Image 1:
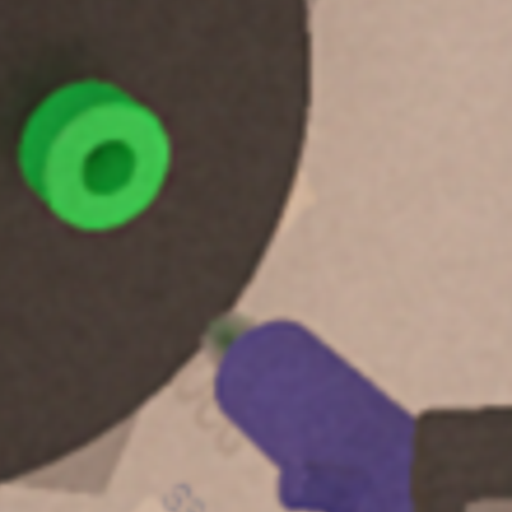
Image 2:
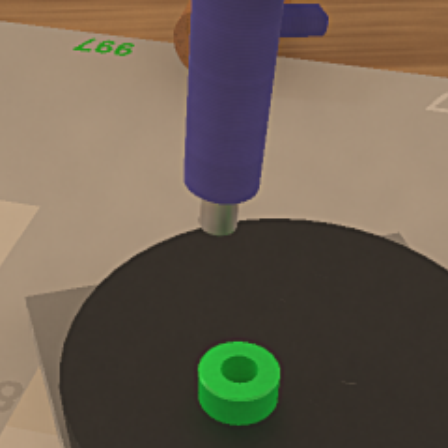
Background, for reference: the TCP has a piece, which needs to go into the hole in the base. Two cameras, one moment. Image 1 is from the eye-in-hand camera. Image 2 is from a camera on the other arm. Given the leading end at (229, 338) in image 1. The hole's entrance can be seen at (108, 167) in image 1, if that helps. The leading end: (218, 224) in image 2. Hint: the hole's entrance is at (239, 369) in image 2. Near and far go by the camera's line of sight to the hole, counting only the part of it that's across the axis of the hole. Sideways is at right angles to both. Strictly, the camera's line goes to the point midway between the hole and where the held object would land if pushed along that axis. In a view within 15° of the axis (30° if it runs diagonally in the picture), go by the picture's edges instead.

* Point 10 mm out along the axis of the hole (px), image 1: (151, 205)
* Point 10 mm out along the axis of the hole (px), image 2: (241, 327)
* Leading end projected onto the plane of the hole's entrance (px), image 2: (216, 348)
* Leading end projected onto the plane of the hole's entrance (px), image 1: (106, 222)
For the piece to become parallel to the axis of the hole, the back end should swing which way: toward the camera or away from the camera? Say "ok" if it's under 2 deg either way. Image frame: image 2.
ok
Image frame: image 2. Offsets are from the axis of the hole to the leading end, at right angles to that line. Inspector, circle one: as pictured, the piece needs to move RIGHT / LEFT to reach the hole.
Right
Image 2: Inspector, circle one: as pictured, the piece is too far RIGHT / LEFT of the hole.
Left
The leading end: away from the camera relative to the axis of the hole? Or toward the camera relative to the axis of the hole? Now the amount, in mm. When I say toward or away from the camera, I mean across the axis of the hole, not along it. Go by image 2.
Away, 5 mm
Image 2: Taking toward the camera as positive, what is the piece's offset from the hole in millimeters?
-5 mm
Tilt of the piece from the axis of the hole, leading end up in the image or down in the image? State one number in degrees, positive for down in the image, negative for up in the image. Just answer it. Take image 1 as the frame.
0
